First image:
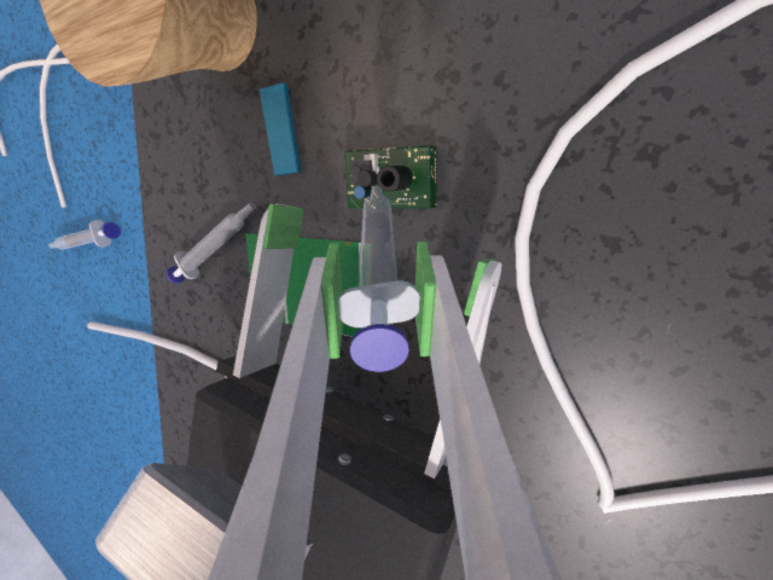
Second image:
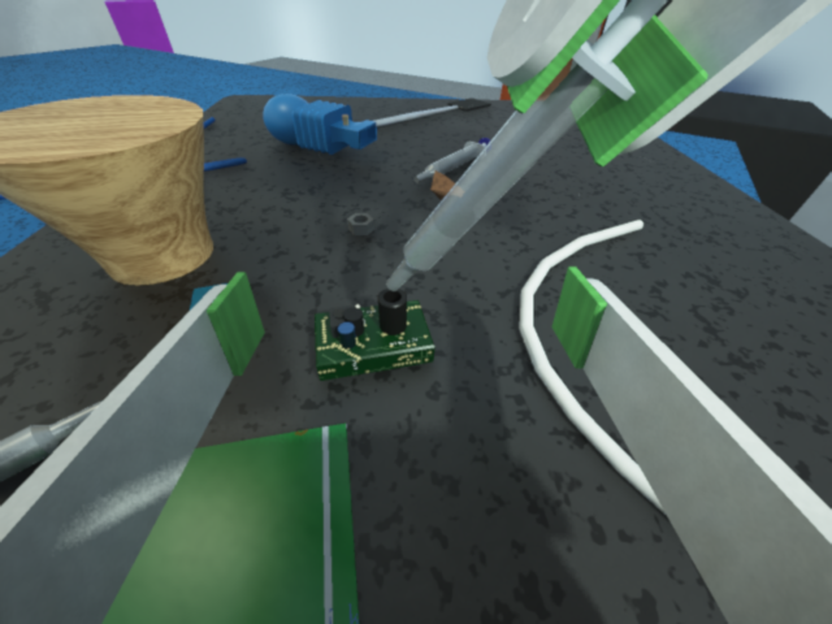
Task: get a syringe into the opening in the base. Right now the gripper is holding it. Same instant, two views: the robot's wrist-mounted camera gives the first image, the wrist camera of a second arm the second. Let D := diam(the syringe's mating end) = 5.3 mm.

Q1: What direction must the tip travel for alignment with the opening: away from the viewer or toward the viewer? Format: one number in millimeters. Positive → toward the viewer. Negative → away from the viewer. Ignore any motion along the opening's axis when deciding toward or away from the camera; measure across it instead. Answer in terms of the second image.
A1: -4.4

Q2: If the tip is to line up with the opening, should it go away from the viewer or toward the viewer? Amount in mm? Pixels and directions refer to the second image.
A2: Away, 4.4 mm

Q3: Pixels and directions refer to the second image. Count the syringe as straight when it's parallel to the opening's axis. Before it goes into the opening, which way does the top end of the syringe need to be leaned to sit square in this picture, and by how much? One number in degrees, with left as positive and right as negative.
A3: 28°

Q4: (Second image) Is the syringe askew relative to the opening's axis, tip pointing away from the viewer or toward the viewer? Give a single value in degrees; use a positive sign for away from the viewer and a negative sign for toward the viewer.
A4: 16

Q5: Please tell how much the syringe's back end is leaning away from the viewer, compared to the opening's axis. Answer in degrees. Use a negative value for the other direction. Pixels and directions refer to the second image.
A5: -16
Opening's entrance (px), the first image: [387, 178]
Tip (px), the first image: [376, 190]
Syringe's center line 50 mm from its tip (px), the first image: [377, 252]
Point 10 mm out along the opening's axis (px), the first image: [376, 179]
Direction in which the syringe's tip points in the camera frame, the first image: [-0.03, -0.57, 0.82]
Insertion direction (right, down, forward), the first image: [0.44, -0.27, 0.86]
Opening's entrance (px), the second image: [392, 296]
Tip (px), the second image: [392, 285]
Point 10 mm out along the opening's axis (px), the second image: [391, 274]
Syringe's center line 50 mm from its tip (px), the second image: [495, 171]
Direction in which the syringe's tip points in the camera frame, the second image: [-0.51, 0.45, 0.73]
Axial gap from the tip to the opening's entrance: 8.8 mm
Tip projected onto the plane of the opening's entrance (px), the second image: [392, 305]
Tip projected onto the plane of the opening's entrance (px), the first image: [386, 189]

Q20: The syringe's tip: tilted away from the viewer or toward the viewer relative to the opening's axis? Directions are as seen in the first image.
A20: Away

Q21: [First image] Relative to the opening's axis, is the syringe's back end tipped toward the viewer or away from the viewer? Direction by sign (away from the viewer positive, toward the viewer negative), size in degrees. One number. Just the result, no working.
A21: -26

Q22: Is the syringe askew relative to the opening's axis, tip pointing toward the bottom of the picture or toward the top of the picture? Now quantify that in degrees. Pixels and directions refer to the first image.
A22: Up, 20°

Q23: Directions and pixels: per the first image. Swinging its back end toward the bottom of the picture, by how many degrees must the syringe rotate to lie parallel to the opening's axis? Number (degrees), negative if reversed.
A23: -20
